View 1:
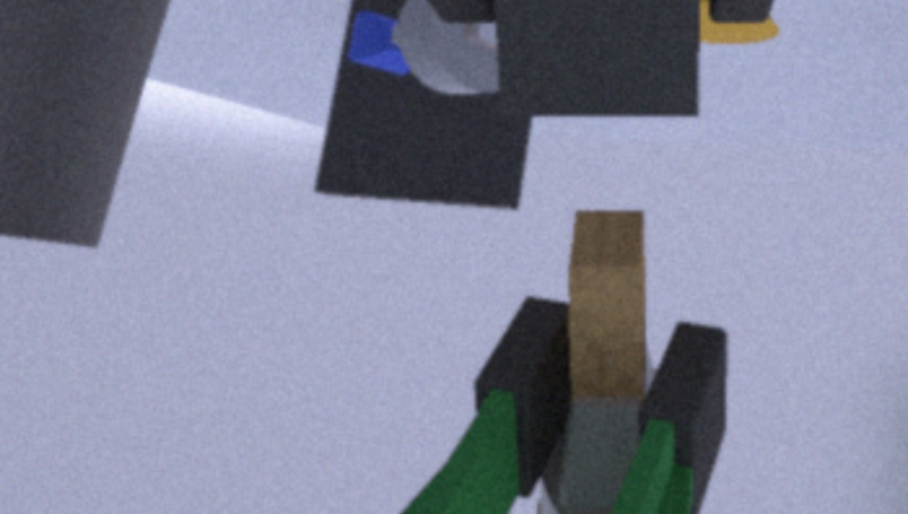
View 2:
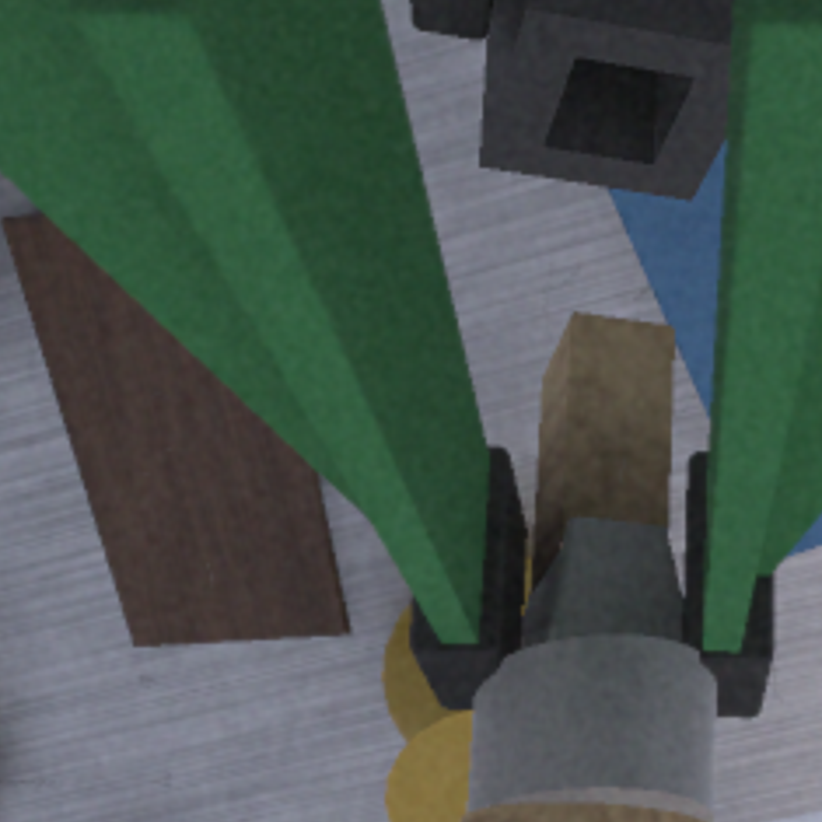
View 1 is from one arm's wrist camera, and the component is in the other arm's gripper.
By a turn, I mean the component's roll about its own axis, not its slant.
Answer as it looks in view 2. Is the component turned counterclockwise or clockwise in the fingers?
Clockwise
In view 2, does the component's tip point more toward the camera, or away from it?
Away
